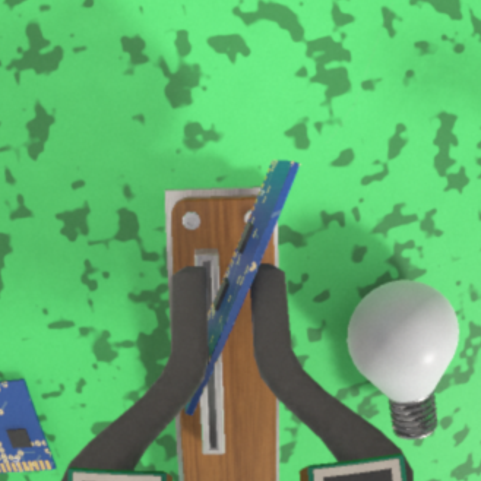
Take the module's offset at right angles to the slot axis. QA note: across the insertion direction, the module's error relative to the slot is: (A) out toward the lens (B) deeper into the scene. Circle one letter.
A
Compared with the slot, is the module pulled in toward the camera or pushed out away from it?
Pulled in
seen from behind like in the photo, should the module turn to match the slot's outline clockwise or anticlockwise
anticlockwise
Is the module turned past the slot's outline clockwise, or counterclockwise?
clockwise
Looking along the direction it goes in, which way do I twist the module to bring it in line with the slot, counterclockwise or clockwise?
Twist it 23.8° counterclockwise.
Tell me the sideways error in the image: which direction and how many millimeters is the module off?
Right, 8.2 mm
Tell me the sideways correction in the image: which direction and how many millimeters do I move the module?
Left, 8.2 mm
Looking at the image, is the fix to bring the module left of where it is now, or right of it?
The fix is to bring it left.
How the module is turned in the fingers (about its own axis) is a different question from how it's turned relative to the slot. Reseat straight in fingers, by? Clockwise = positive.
-23.8°
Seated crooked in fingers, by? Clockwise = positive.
+23.8°
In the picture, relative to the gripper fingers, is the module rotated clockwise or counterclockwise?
It's rotated clockwise.
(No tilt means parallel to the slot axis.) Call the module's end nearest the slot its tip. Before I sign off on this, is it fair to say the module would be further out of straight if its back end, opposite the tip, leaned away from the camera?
No
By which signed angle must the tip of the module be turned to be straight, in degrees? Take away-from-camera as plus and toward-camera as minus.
-2.7°
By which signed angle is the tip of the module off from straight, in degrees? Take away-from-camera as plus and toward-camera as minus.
+2.7°
